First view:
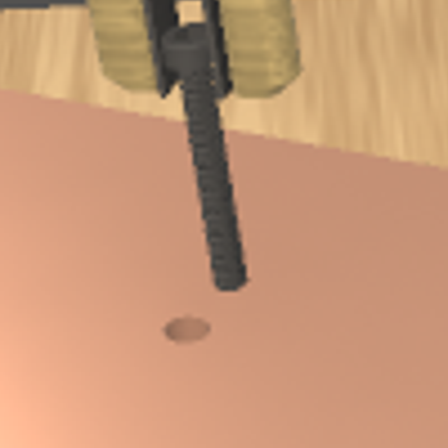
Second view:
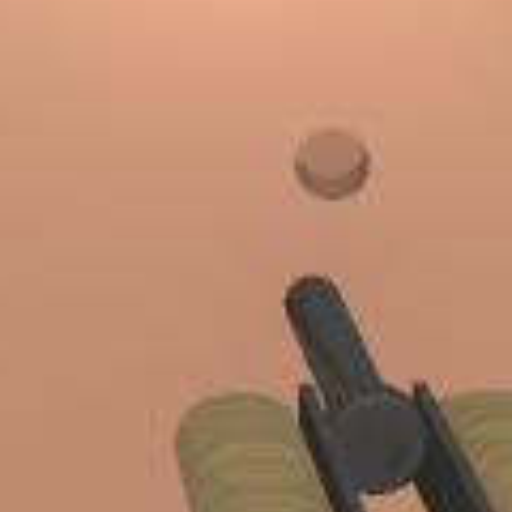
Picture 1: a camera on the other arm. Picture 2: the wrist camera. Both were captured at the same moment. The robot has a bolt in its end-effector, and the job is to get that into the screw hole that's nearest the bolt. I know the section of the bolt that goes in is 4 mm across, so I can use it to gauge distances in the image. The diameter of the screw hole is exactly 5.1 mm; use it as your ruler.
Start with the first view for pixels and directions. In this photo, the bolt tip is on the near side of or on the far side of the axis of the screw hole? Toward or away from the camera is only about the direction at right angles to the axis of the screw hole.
far side

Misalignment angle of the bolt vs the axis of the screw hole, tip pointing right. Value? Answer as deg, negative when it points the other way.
+5

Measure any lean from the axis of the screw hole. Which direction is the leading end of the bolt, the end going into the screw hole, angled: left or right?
right

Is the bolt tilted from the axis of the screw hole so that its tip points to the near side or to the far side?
near side

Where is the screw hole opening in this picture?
(187, 329)

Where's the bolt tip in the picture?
(231, 283)

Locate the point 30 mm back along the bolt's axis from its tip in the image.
(190, 44)

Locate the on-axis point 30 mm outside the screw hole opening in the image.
(169, 91)

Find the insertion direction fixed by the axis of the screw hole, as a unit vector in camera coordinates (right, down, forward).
[0.08, 0.83, 0.55]

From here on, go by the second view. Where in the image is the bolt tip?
(311, 301)

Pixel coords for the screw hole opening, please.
(332, 164)

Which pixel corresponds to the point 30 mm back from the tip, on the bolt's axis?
(375, 440)

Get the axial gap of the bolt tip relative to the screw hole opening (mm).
0.3 mm

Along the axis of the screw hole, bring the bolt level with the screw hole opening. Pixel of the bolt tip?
(311, 299)

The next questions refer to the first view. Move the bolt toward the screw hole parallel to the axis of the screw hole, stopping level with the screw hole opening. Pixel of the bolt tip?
(231, 285)

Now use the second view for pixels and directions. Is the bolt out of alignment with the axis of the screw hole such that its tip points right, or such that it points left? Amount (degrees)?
left, 6 degrees

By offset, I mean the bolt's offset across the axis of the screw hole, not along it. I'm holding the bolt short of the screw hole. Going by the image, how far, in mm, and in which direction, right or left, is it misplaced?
1.3 mm, left

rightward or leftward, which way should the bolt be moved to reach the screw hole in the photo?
rightward
